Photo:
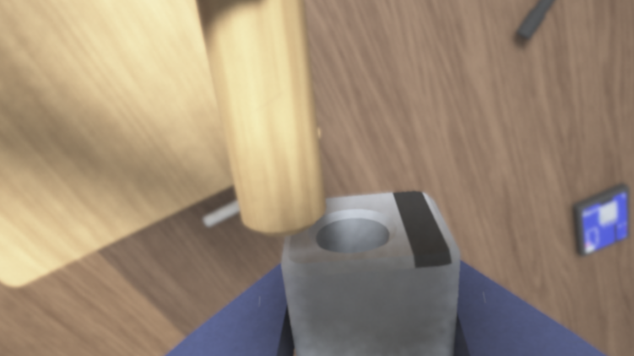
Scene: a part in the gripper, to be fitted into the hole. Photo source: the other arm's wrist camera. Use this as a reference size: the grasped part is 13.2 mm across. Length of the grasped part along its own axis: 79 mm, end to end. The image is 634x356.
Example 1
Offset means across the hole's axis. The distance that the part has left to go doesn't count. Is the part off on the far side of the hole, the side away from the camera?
No
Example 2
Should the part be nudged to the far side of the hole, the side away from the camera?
Yes
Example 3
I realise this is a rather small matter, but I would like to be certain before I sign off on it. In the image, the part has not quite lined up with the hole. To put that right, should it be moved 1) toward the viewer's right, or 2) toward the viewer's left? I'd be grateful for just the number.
1
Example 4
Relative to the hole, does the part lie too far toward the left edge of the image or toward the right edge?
It lies too far toward the left edge.
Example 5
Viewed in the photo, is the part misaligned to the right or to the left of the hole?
Left
